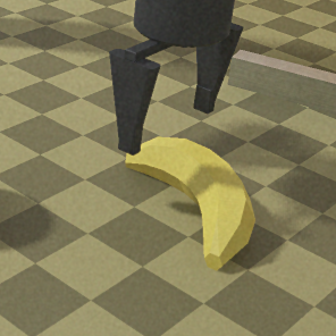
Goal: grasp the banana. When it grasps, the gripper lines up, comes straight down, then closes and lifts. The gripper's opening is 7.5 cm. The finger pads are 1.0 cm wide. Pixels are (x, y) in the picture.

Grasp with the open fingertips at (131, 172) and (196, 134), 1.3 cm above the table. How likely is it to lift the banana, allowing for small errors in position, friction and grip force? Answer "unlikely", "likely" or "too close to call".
too close to call
